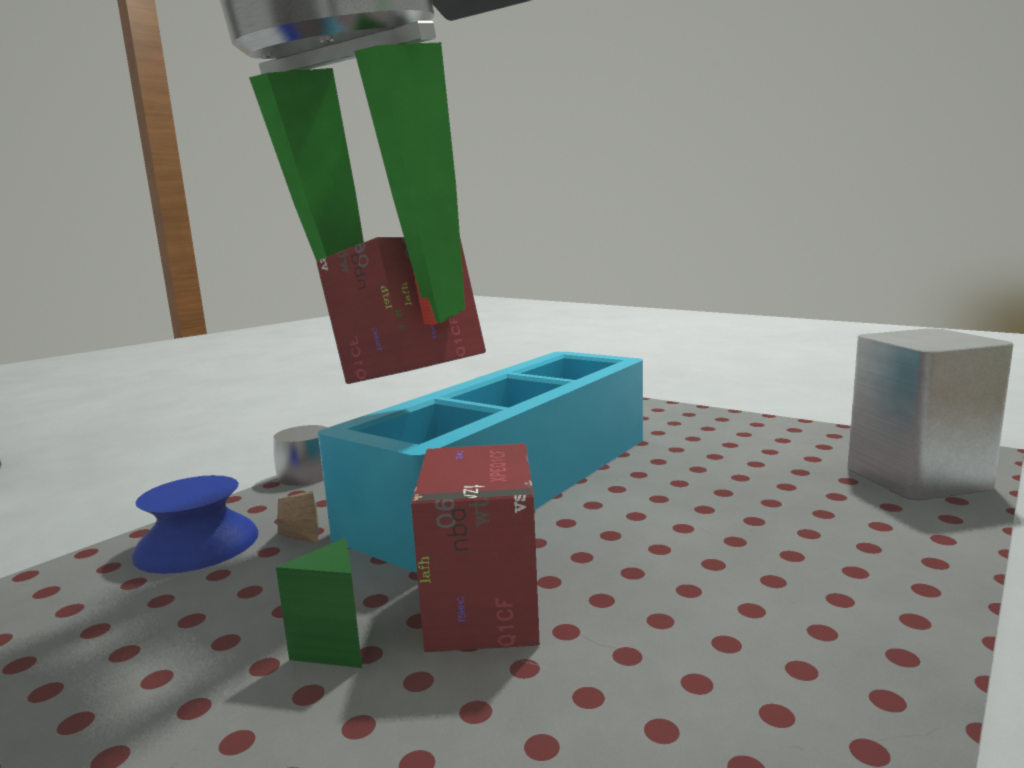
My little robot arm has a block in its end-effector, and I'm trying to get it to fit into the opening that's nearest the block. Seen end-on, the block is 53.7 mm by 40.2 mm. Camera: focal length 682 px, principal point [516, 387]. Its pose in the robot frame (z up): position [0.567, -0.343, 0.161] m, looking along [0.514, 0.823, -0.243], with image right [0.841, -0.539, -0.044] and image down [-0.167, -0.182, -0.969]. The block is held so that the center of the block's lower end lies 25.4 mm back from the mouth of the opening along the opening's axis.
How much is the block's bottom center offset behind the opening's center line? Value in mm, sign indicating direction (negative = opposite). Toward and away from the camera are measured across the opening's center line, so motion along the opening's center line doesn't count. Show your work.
Bottom at [418, 368], opening at [427, 419]
Gap along the axis ≈ 25.4 mm
Pushed straight in, it lands at [422, 420]
Its miss has a component of 1.2 px toward the viewer
Scale that way ≈ 0.59 px/mm
Offset = 1.2 / 0.59 = 2.0 mm
So: -2.0
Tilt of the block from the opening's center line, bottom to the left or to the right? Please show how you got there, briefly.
Bottom at [418, 368]
50 mm back along its center line: [393, 262]
If it were straight, that would be at [409, 258]
The difference has a component of 16.6 px to the left
At about 2.24 px/mm, that's 16.6 / 2.24 = 7.4 mm
Its rear end leans asin(7.4 / 50) = 9° that way, so its bottom points to the right
So: Right
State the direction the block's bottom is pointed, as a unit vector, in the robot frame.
[0.06, -0.24, -0.97]
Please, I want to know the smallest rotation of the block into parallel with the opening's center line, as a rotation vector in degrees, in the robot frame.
[14, 3, 0]
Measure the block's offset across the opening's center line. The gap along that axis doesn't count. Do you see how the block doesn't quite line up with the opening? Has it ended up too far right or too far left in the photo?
It's ended up too far left.
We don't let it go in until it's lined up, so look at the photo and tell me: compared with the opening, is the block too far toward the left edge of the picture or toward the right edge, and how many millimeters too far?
Toward the left edge, 2.3 mm
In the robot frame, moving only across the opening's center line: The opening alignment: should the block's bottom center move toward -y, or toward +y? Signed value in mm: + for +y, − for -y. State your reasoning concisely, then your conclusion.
Move to the right ≈ 2.3 mm, along [0.91, -0.40, 0.00]
Move away from the viewer ≈ 2.1 mm, along [0.40, 0.91, 0.00]
y: 2.3 × -0.4 + 2.1 × 0.91 = 1.0 mm
So: 1.0
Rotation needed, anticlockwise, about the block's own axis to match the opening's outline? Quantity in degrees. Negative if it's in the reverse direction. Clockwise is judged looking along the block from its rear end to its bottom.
-2
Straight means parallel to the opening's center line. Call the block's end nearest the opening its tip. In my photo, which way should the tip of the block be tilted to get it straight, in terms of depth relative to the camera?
Away from the camera
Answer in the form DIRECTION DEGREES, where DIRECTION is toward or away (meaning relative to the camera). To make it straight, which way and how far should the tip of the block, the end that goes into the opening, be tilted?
away 11
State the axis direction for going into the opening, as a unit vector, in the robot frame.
[0.00, 0.00, -1.00]
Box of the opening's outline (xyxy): [352, 399, 498, 442]
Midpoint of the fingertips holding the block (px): [399, 314]
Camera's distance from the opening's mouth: 32.8 cm
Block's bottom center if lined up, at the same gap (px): [423, 367]
